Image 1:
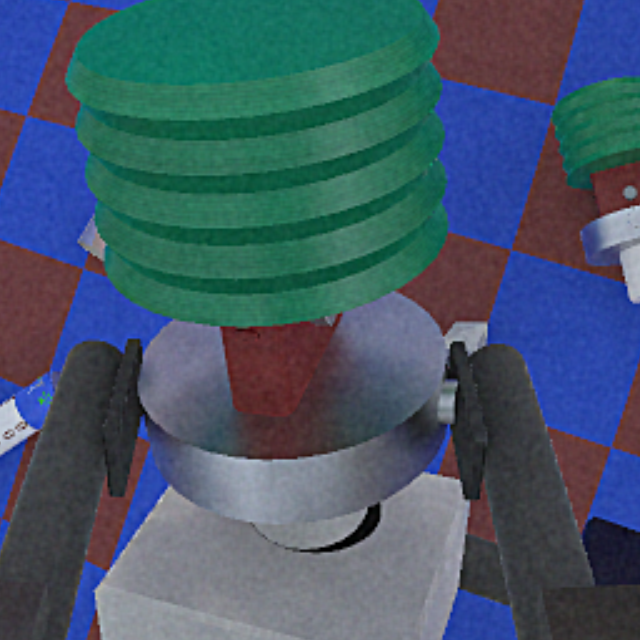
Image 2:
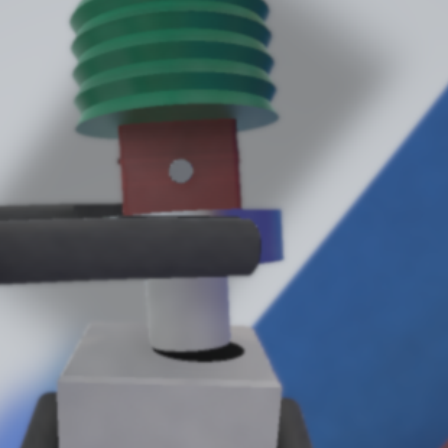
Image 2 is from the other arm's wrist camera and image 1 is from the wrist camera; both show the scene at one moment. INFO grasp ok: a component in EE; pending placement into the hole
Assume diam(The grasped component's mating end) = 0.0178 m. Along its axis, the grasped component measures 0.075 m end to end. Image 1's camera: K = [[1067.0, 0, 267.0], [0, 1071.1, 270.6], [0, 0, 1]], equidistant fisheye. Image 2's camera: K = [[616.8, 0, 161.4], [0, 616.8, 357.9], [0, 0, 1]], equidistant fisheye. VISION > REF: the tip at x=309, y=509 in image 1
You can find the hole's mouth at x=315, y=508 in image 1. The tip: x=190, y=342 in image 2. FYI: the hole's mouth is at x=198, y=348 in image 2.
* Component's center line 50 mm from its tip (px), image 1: x=272, y=211
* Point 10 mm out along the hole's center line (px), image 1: x=316, y=455
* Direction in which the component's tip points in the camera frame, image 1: [0.11, 0.86, 0.50]
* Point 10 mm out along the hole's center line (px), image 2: x=200, y=303
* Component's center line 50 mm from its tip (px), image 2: x=176, y=112
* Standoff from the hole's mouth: 1.2 mm
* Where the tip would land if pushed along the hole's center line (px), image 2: x=190, y=348
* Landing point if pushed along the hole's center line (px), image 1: x=309, y=514

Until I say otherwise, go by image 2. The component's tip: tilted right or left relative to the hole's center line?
Right

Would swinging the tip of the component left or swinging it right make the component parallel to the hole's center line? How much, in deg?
Left, 5.1°

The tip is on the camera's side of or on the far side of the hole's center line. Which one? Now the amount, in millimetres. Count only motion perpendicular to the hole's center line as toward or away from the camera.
Far side, 0.3 mm

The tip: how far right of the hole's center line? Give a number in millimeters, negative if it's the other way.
-1.9

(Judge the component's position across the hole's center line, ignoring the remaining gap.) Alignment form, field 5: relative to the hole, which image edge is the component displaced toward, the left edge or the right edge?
Left edge

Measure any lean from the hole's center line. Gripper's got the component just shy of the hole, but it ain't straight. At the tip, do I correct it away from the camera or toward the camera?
Away

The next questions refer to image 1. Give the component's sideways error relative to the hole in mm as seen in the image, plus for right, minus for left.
-0.9 mm

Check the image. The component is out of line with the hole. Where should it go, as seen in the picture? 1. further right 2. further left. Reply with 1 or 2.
1

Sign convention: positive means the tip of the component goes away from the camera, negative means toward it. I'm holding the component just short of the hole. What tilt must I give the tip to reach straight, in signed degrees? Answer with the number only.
-3.3

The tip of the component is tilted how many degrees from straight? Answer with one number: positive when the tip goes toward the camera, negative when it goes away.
-3.3°
